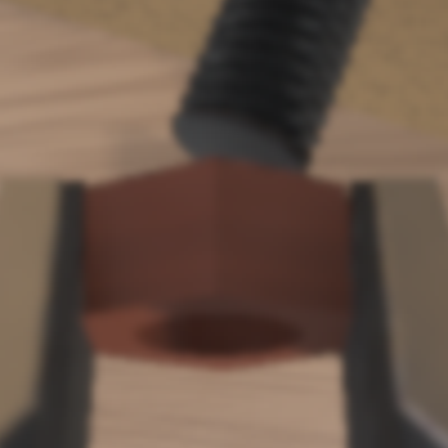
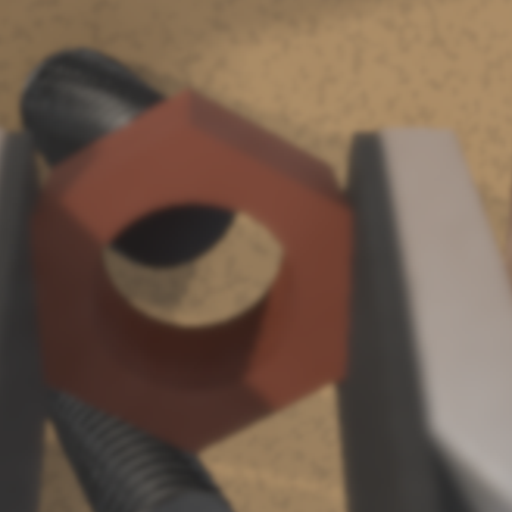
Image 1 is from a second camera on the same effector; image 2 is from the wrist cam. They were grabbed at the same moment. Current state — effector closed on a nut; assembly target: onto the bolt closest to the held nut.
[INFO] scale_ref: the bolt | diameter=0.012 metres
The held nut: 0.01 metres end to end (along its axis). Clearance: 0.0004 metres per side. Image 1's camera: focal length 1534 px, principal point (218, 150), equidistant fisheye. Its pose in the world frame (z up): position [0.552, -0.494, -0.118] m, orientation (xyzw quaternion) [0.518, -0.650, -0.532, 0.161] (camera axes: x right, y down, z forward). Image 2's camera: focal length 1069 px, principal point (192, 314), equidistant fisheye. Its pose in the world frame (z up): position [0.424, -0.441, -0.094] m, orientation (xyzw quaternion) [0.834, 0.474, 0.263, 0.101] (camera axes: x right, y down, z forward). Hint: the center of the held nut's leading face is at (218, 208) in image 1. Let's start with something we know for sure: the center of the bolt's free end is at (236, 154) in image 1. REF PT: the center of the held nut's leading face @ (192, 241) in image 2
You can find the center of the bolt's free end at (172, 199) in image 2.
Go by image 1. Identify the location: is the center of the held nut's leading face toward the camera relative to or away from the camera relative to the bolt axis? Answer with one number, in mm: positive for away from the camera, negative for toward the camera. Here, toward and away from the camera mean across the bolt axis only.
-1.3
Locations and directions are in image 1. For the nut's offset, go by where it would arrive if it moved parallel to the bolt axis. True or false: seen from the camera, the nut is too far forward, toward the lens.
True
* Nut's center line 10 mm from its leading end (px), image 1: (218, 334)
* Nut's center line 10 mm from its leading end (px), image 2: (192, 299)
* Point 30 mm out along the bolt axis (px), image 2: (366, 394)
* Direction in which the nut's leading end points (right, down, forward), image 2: [0.00, -0.42, 0.91]
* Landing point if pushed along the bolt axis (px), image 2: (168, 216)
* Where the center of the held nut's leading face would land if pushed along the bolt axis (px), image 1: (241, 148)
